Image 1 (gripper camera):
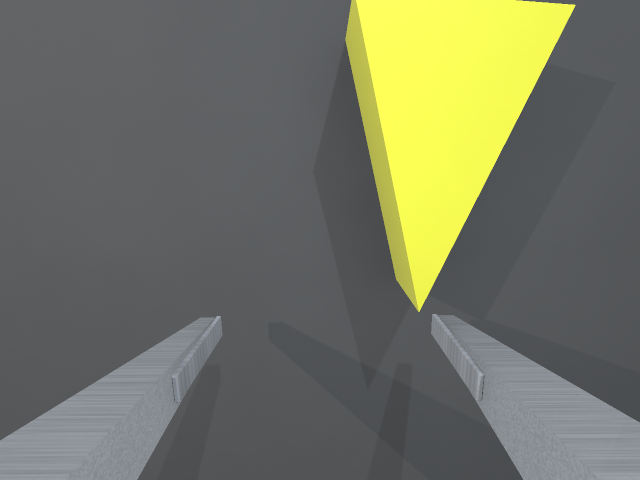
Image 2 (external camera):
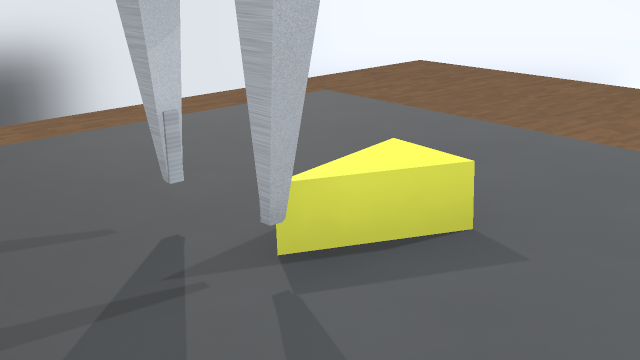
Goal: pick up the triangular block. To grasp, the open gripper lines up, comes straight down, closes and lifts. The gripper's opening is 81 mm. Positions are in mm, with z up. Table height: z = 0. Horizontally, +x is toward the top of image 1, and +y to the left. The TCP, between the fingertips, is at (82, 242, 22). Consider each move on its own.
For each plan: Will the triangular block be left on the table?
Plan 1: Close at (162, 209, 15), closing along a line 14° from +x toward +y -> Yes.
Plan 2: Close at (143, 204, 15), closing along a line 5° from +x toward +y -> Yes.
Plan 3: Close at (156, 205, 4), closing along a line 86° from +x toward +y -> No.
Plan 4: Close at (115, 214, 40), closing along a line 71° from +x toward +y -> Yes.
